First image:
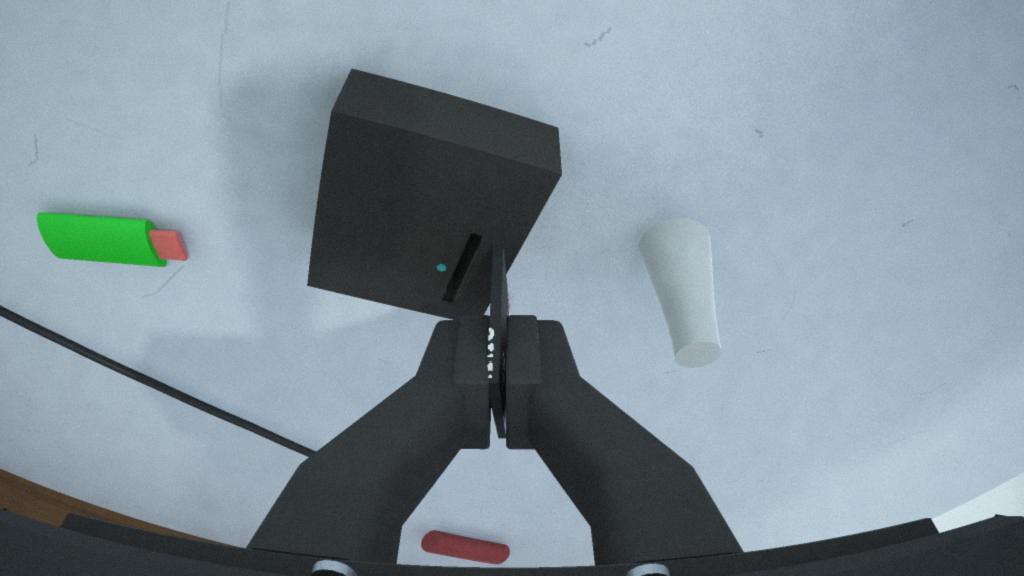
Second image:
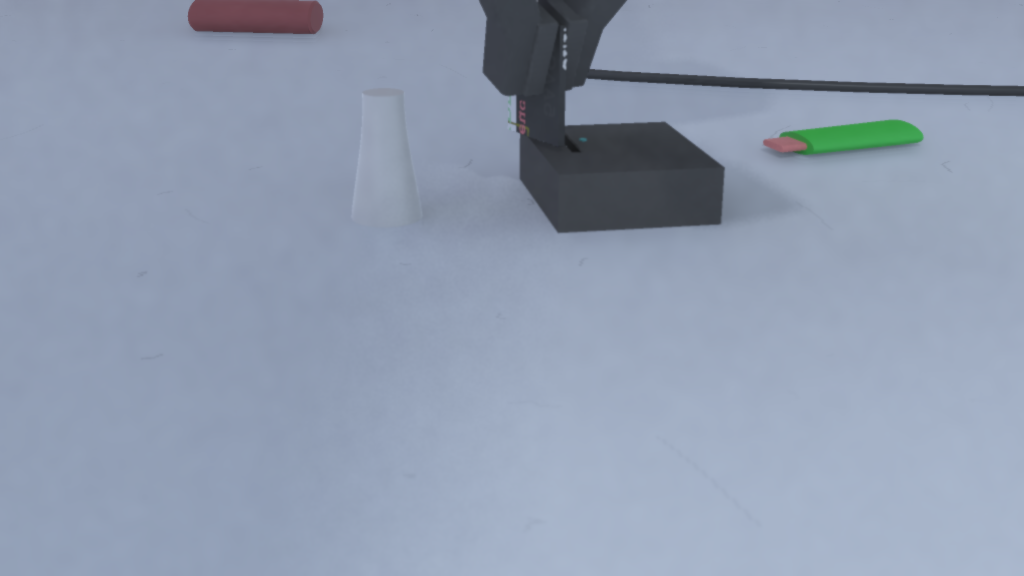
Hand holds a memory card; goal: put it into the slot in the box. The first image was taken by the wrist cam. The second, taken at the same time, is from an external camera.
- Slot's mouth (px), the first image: [460, 271]
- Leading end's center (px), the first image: [502, 282]
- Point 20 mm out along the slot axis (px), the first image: [453, 347]
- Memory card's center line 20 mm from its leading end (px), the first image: [499, 359]
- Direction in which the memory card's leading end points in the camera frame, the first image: [0.02, -0.78, 0.63]
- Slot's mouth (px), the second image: [567, 141]
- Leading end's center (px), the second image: [535, 137]
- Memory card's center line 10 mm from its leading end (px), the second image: [535, 101]
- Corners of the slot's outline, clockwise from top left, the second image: [553, 130], [562, 130], [582, 151], [573, 152]
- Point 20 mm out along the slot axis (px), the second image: [568, 68]
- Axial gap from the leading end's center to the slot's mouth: 1.7 mm
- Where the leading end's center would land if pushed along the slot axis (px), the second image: [535, 143]
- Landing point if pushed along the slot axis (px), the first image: [502, 277]
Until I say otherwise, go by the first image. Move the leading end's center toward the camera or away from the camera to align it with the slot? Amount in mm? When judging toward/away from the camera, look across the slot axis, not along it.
0.9 mm toward
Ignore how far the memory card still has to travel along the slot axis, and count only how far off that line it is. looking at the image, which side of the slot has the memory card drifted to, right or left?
right
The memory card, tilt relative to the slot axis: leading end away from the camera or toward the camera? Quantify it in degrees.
0.0 deg
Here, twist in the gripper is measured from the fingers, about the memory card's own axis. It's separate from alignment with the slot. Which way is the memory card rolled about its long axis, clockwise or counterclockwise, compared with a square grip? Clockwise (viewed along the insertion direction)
Counterclockwise
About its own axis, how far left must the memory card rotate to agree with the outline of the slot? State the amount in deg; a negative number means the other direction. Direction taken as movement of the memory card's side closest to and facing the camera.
-23.4
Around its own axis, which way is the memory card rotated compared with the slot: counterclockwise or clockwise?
Counterclockwise
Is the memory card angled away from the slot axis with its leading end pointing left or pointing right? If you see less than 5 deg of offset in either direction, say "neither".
neither
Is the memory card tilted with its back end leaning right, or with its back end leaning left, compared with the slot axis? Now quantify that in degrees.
0.0 deg
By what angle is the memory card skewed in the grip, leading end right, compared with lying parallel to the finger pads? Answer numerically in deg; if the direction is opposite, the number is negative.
+1.1
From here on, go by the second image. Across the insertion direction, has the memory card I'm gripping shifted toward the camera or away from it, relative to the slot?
It has shifted toward the camera.
